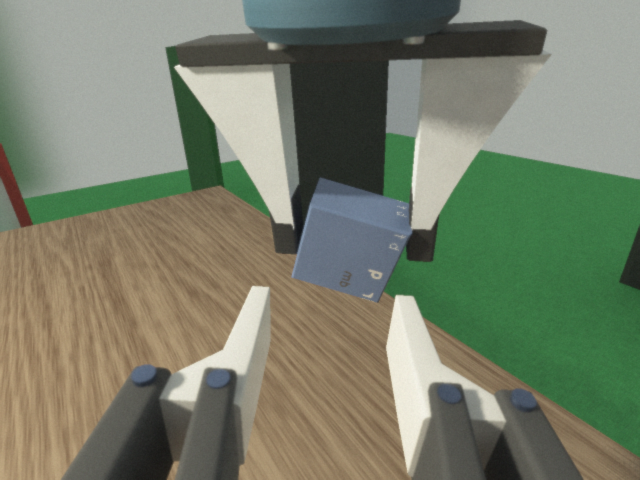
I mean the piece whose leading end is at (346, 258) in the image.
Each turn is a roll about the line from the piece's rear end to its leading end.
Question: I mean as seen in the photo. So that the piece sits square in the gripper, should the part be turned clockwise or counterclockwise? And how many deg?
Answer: counterclockwise, 17 degrees
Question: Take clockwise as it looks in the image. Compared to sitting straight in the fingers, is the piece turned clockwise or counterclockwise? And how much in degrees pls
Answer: clockwise, 17 degrees
